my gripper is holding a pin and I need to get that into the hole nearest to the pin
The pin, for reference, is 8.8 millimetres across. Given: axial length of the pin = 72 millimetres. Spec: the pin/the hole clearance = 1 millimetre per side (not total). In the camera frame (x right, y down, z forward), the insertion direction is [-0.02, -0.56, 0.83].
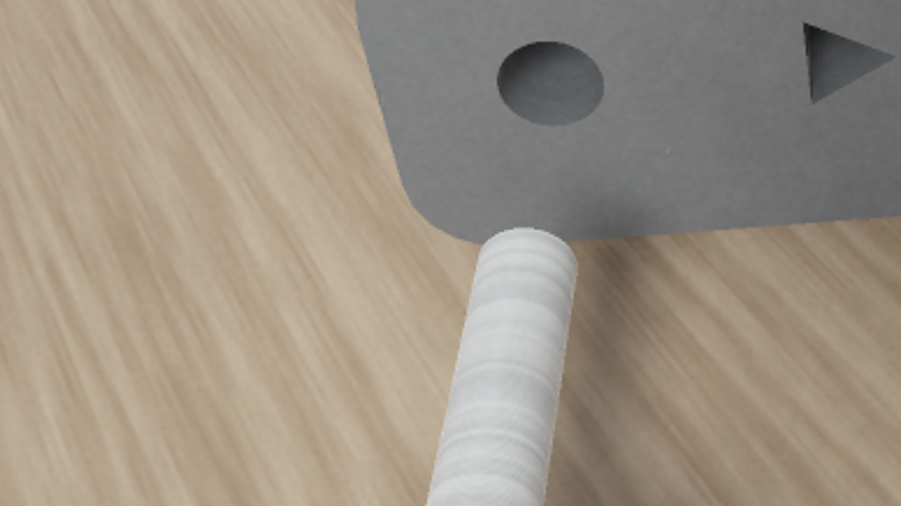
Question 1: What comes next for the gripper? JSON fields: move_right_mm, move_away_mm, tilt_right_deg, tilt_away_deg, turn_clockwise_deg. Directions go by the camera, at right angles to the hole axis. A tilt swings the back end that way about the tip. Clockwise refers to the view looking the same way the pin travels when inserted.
{"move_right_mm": -0.7, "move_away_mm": 0.2, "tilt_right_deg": 0, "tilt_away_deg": 0, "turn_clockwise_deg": 0}
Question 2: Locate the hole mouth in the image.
(550, 84)
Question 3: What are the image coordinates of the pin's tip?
(527, 265)
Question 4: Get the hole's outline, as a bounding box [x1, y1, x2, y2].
[497, 41, 604, 125]
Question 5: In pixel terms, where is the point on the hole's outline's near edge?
(557, 42)
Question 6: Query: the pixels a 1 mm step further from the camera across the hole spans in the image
7.8
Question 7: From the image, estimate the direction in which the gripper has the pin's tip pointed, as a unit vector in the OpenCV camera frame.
[-0.01, -0.56, 0.83]
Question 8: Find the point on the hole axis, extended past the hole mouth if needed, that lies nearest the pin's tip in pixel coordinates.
(519, 265)
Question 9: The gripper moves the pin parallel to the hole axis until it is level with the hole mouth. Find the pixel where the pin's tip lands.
(557, 83)
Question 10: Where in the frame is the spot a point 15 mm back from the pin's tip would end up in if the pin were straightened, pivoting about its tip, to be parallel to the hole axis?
(506, 392)
